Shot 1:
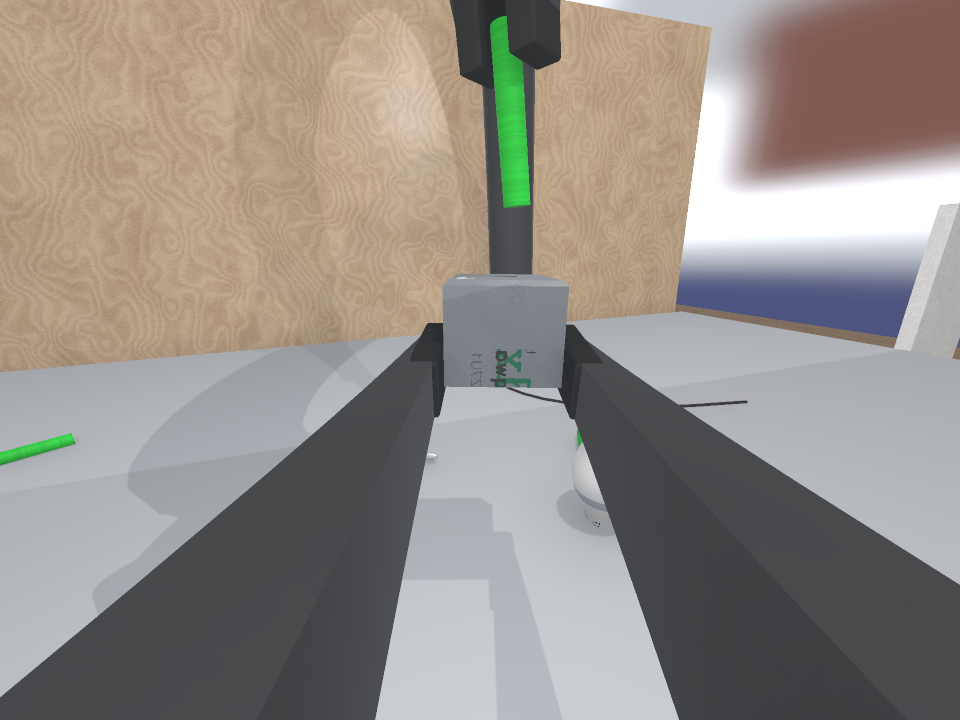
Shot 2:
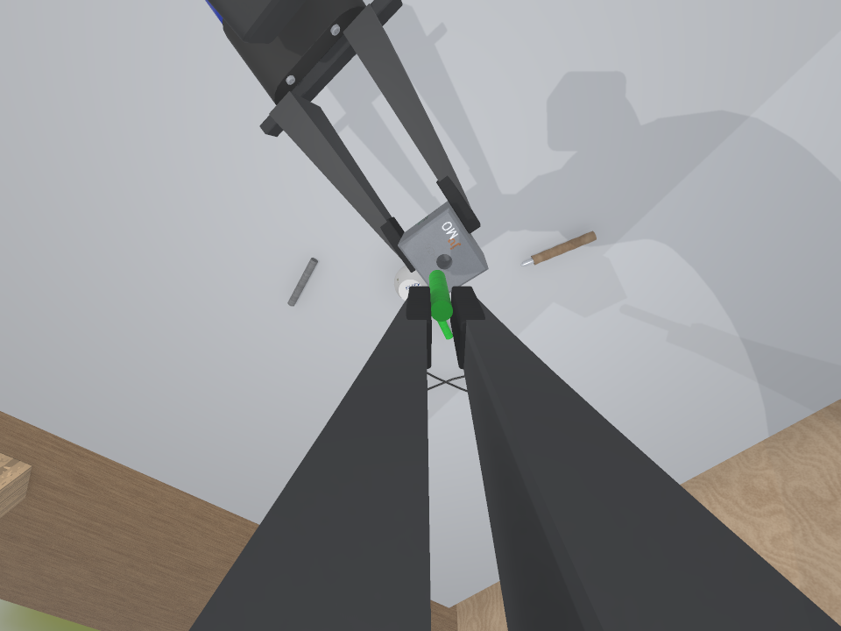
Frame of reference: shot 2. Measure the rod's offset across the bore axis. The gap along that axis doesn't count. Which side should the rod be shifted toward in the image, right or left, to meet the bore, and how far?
Right, 3 mm

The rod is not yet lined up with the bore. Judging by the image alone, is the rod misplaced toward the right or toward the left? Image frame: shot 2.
Toward the left

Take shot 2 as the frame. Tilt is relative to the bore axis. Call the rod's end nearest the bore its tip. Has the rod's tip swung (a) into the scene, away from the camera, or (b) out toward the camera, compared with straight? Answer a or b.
a

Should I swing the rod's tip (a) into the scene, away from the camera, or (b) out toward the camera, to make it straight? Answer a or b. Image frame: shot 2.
b

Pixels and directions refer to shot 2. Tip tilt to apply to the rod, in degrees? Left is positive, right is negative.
-3.6°

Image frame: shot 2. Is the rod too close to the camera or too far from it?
Too far

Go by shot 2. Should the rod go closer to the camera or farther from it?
Closer

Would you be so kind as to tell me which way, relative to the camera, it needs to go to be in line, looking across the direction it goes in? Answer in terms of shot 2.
Toward the camera
